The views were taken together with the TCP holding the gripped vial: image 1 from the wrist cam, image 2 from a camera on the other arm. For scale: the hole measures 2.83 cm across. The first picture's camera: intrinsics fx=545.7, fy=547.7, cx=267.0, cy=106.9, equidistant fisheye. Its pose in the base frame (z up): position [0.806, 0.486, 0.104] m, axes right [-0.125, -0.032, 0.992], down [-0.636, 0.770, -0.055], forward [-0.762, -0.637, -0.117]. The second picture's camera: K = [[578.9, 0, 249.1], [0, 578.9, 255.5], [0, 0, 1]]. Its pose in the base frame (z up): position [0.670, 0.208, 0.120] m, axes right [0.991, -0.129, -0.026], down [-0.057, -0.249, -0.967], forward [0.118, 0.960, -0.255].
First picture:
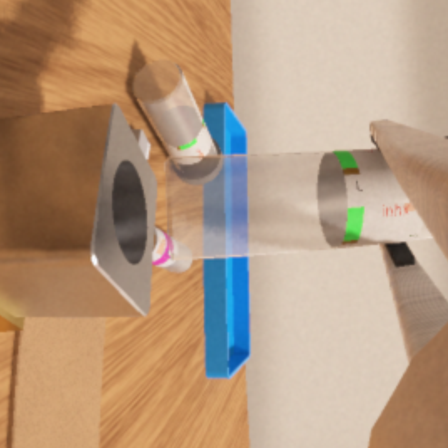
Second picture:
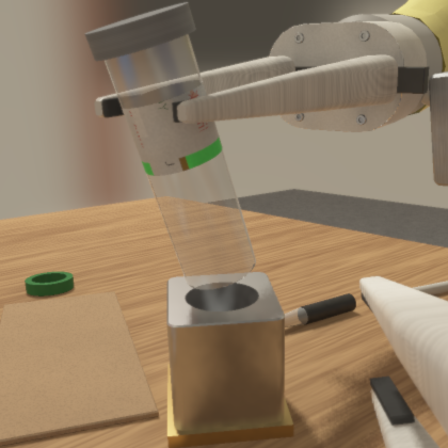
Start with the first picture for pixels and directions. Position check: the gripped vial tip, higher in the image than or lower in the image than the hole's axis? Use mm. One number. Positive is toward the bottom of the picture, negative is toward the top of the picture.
0
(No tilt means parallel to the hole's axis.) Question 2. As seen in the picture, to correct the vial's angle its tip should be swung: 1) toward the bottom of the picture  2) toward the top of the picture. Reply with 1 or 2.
1
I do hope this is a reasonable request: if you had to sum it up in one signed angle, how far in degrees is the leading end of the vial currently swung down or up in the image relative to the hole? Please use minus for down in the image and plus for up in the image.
+2.9°
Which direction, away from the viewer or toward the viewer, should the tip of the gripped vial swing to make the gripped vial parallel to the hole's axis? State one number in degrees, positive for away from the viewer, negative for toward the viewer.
16.0
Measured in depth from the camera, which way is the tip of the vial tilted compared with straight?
Toward the camera
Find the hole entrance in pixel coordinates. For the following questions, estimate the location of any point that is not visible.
(131, 212)
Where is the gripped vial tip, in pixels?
(166, 208)
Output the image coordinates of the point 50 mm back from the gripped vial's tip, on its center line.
(346, 198)
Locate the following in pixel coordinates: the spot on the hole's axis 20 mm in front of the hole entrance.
(203, 206)
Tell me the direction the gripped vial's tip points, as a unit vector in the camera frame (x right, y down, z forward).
[-0.98, 0.02, -0.20]
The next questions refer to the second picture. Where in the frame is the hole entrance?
(222, 296)
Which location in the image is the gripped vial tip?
(221, 271)
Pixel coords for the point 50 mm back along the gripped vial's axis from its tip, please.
(179, 146)
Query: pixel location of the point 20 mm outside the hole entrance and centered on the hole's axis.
(220, 246)
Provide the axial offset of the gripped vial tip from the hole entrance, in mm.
10 mm
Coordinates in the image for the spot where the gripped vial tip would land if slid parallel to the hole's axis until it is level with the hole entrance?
(222, 296)
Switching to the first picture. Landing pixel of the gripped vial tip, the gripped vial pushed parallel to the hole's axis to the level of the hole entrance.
(131, 211)
